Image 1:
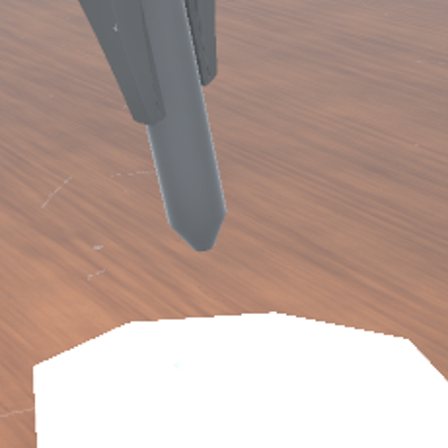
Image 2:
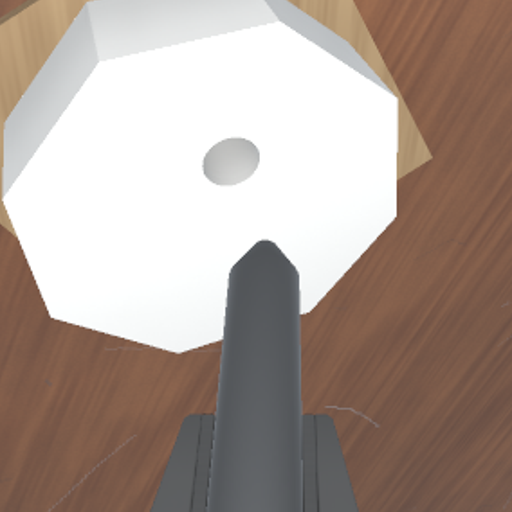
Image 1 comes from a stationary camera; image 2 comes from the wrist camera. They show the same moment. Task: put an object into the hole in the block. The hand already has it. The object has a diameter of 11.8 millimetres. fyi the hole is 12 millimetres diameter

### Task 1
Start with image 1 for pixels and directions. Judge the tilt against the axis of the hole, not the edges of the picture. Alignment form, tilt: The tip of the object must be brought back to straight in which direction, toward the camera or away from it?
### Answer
The tip must be brought back 14.9° toward the camera.
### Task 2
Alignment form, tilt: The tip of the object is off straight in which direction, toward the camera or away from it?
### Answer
The tip is off straight by 14.9° away from the camera.
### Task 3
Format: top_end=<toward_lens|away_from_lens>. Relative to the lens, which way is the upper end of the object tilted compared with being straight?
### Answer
top_end=toward_lens
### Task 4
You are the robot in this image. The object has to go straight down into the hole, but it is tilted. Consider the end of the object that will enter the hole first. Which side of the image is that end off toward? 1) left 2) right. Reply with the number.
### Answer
2
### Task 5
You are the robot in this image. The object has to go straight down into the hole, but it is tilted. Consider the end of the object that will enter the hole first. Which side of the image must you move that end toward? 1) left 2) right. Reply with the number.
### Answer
1
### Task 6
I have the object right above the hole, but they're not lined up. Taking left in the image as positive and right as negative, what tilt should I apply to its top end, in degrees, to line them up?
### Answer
-10.4°
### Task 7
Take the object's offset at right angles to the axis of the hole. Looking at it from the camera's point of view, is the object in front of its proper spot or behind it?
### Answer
front
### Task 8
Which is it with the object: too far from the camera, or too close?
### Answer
Too close to the camera, 0.8 mm.
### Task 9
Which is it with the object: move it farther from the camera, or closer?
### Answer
Move it farther from the camera, 0.8 mm.
